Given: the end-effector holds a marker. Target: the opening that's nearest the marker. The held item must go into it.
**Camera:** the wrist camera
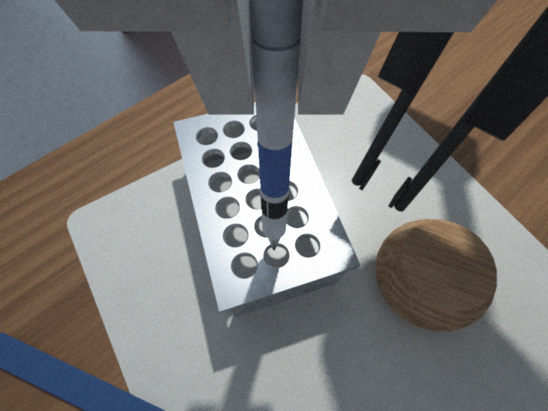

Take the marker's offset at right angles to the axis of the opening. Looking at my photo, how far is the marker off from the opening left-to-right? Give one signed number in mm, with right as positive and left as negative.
-1 mm
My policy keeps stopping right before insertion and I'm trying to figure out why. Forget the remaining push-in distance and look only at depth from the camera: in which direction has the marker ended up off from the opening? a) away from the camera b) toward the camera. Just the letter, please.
a
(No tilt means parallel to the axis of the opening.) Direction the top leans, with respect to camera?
Away from the camera.
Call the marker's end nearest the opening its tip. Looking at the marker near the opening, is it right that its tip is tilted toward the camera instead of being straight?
Yes
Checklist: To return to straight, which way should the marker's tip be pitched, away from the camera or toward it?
The tip should be pitched 7° away from the camera.
